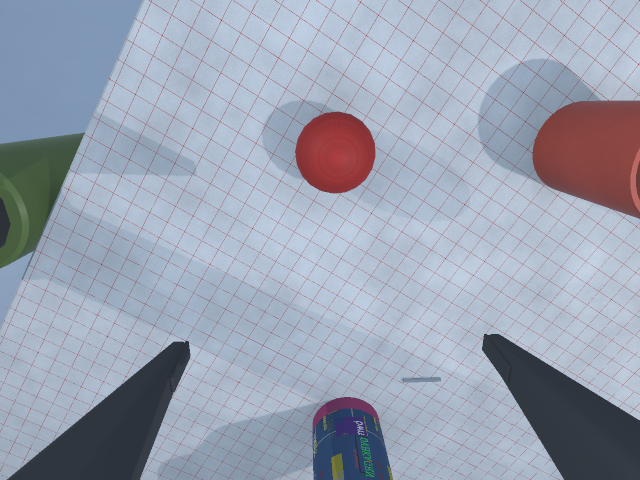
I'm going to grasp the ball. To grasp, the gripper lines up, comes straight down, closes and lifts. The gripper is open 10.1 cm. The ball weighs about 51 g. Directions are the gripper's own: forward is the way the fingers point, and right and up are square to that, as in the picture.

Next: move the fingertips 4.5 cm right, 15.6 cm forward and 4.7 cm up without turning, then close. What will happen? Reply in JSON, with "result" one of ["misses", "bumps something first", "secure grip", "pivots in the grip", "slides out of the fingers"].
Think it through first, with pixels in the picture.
Open fingertips: [313, 153] and [462, 152]
Their height above the table: 3.4 cm
Way in: a finger hits the ball at [312, 156].
Answer: {"result": "bumps something first"}
